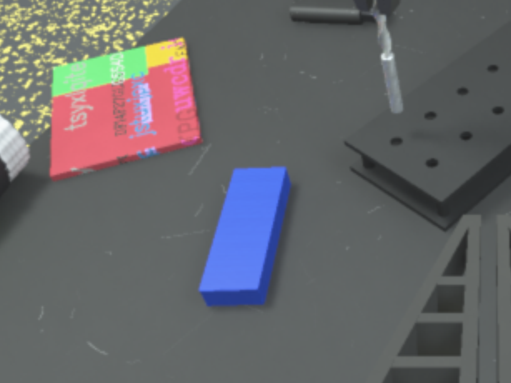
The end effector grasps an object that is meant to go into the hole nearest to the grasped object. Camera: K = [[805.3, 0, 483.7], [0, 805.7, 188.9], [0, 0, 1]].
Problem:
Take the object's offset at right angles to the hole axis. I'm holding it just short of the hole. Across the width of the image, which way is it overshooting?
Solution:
To the right.
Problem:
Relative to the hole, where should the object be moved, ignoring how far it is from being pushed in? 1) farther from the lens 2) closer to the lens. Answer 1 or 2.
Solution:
2
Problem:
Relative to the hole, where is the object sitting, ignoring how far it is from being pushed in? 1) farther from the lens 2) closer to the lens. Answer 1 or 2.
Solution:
1
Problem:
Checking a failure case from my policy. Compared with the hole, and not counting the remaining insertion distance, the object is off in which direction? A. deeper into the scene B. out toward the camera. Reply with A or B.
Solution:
A
